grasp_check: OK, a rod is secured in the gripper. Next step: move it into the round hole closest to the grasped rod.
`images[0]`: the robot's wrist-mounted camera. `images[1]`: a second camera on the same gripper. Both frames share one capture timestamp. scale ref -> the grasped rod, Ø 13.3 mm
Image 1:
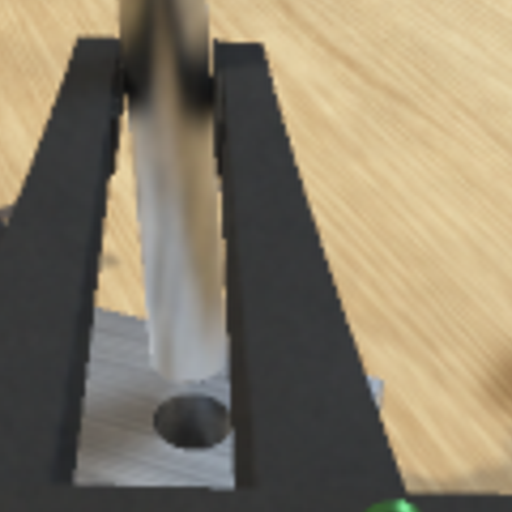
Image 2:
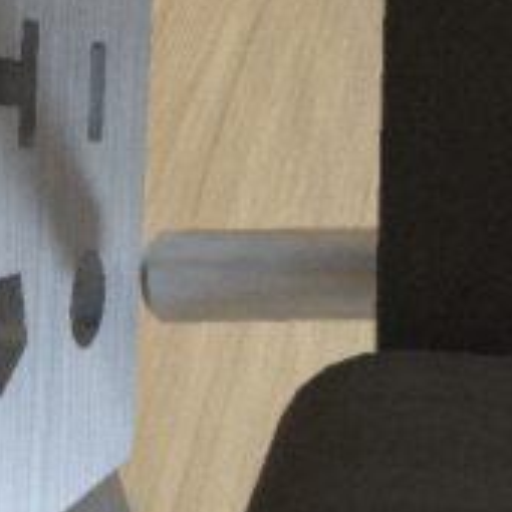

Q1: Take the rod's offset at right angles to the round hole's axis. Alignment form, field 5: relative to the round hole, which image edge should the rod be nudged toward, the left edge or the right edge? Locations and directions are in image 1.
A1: Right edge

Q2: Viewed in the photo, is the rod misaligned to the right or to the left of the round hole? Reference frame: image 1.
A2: Left

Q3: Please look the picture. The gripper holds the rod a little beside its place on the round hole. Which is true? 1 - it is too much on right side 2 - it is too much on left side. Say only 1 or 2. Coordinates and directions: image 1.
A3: 2

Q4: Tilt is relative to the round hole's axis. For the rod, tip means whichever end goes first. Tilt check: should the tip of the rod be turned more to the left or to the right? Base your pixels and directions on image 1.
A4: left

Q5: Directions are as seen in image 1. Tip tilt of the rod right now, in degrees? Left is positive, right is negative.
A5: -5.9°

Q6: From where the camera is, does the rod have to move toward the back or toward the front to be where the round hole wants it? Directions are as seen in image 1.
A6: front

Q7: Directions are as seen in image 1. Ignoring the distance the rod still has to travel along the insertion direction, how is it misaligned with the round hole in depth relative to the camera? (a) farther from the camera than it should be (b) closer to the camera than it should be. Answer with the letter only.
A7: a
